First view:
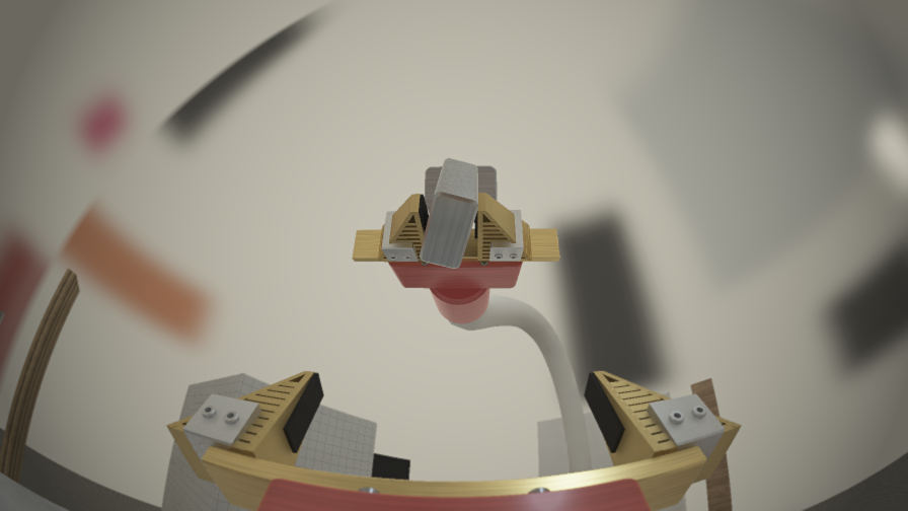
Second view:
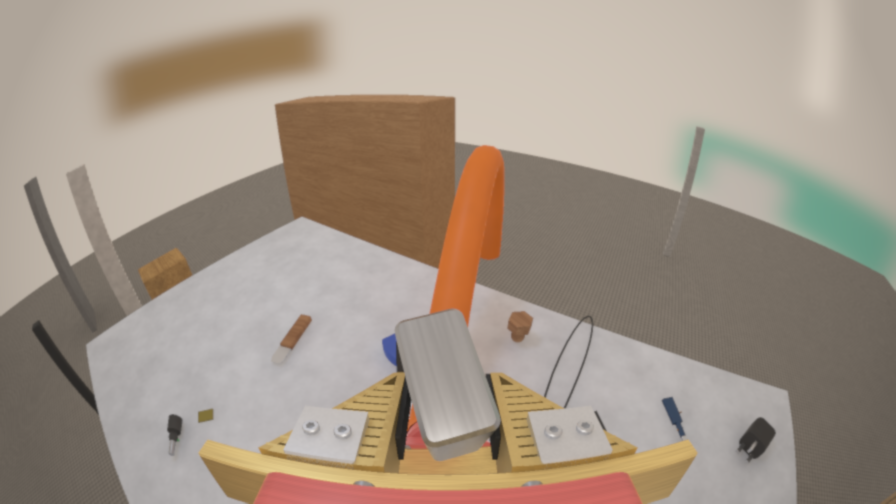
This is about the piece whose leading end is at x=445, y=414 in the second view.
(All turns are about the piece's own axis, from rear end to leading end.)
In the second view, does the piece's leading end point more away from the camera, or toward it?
Away

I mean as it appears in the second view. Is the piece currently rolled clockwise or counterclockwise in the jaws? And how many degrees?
16° counterclockwise
